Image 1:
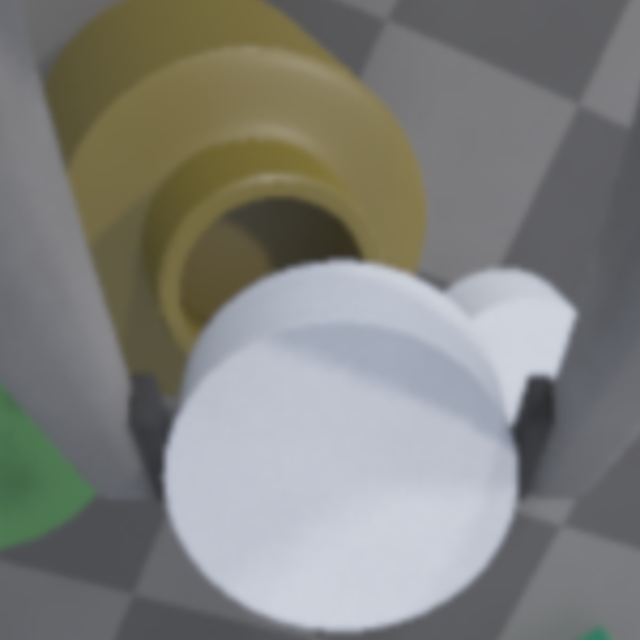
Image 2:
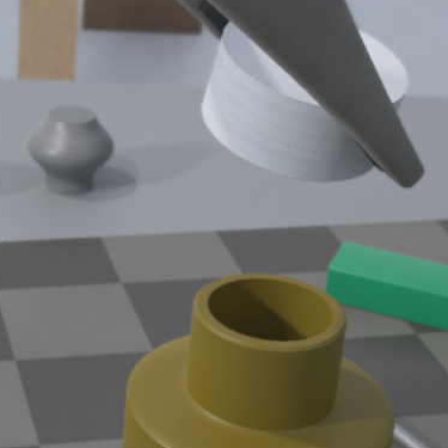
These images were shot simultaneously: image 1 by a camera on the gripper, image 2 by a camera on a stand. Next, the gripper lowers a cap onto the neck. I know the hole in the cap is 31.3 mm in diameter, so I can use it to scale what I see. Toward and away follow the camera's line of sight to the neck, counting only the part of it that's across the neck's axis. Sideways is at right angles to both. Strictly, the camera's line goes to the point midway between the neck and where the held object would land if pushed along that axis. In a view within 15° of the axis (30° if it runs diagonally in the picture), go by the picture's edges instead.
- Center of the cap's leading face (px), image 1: [341, 412]
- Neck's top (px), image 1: [273, 287]
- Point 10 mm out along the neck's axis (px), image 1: [289, 315]
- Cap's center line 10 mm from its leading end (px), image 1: [341, 456]
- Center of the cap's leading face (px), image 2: [290, 127]
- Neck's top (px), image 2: [269, 308]
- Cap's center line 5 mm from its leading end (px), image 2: [298, 105]
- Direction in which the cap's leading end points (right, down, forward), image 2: [-0.17, 0.80, 0.57]
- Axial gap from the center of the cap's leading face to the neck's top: 39.8 mm
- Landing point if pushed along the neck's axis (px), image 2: [268, 311]
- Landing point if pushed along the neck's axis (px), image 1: [268, 280]
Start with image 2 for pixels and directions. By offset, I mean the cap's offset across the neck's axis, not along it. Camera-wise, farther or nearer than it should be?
Nearer
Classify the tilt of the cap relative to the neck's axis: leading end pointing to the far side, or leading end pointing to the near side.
Far side
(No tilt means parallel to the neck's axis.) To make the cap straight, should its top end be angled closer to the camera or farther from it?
It should be angled farther from the camera.
